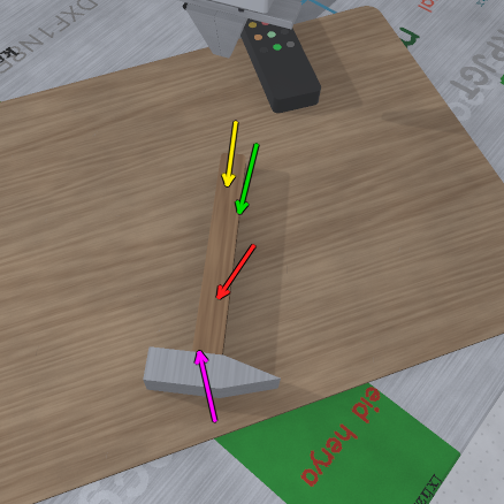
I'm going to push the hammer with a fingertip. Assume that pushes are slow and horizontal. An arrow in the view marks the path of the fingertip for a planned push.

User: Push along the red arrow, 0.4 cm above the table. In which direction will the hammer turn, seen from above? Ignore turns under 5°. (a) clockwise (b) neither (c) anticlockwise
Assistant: c

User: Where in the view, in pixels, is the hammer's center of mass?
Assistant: (202, 358)

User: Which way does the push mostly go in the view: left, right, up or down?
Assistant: down
